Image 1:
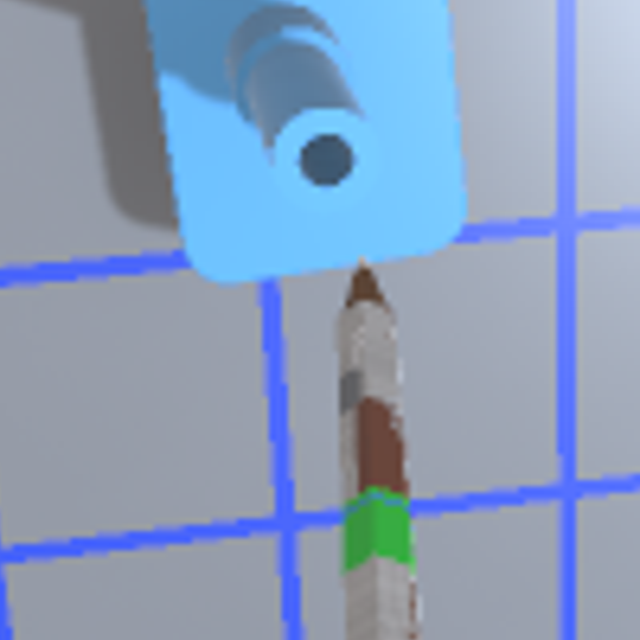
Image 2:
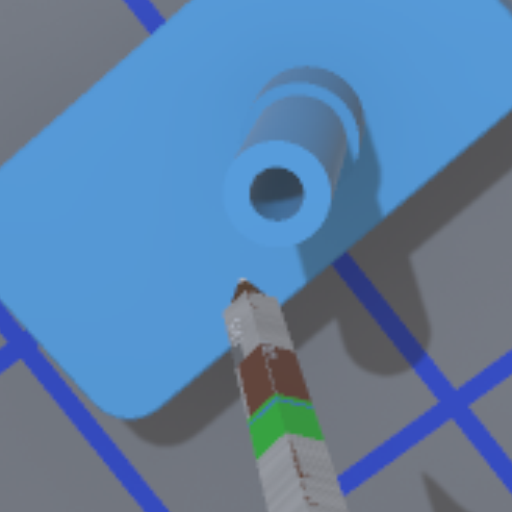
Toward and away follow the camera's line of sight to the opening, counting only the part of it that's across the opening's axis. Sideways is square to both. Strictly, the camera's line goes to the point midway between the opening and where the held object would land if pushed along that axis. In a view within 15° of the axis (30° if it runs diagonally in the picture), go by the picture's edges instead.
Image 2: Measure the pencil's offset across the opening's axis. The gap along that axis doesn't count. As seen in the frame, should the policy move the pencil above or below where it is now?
Above
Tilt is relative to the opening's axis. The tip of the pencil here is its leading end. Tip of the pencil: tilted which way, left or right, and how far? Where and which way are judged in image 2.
11° to the left
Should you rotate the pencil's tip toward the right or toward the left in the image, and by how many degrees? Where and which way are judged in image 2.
Toward the right, 11°
